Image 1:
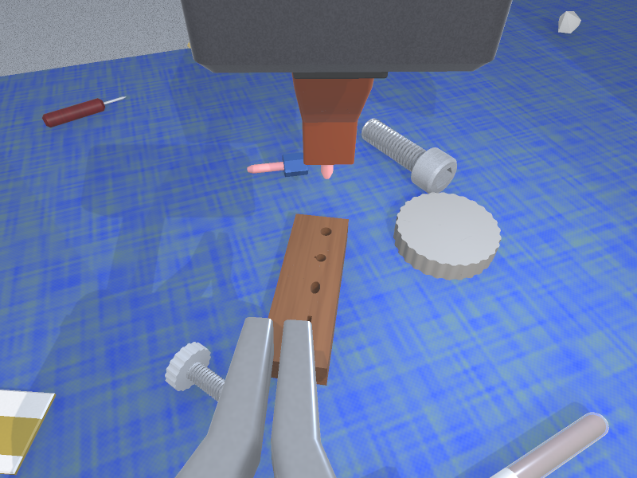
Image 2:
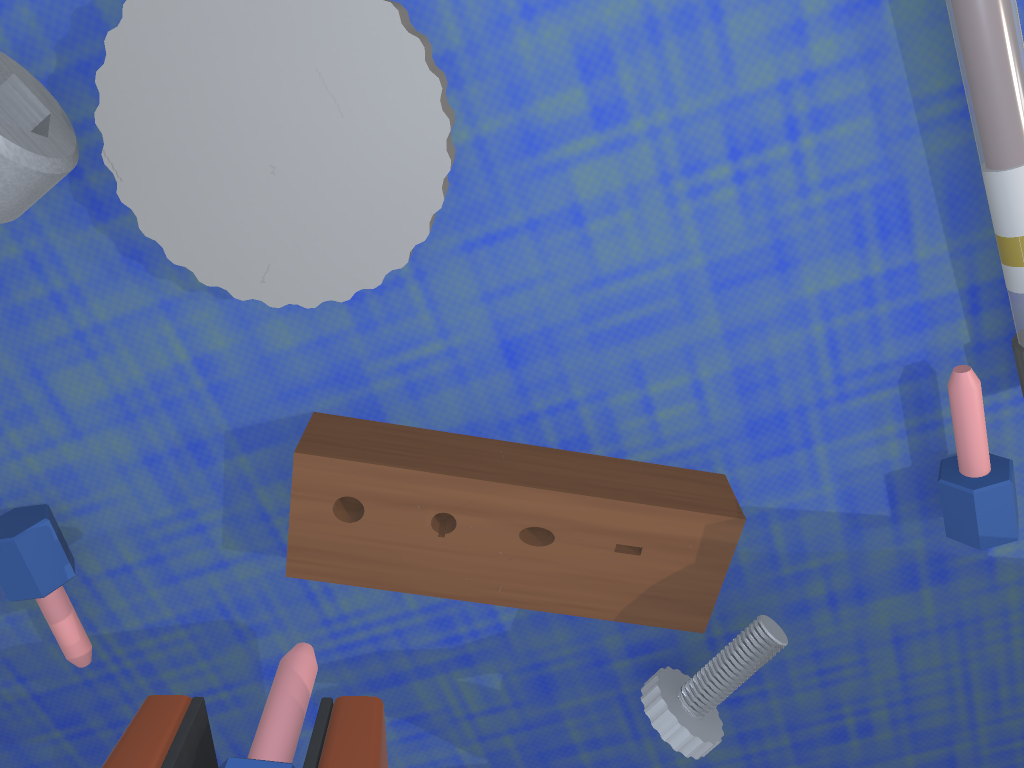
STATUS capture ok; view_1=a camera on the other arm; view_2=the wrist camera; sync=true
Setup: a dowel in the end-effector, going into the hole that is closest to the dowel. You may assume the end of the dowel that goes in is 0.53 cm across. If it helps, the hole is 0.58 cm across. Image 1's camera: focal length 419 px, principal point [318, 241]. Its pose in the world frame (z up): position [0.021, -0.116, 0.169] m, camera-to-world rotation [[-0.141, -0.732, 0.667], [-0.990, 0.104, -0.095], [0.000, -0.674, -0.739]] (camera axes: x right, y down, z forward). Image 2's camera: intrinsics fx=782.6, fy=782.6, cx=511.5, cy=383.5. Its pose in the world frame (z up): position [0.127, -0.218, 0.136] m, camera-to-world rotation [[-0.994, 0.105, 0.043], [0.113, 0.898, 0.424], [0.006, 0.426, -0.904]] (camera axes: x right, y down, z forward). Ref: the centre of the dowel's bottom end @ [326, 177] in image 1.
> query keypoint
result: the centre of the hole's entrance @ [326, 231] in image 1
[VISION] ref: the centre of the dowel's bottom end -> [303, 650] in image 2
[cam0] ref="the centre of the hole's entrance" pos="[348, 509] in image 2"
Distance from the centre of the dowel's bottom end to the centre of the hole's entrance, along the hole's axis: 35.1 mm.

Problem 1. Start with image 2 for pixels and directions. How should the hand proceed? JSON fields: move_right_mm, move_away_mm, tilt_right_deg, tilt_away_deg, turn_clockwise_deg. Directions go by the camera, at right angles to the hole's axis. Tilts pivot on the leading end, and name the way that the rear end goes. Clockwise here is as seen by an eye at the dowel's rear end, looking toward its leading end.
{"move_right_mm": 0.0, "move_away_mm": 0.0, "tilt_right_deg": -1, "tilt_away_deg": 0, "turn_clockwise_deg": 0}
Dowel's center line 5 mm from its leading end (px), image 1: [327, 168]
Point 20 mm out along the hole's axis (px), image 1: [326, 202]
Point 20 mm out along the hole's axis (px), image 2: [325, 580]
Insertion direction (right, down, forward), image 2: [-0.01, -0.43, 0.90]
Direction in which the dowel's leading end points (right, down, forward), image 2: [-0.01, -0.43, 0.90]
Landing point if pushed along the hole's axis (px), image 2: [348, 510]
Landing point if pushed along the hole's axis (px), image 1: [325, 231]
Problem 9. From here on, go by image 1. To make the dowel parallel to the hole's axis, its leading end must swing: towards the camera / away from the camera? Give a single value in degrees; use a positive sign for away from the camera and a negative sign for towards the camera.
0
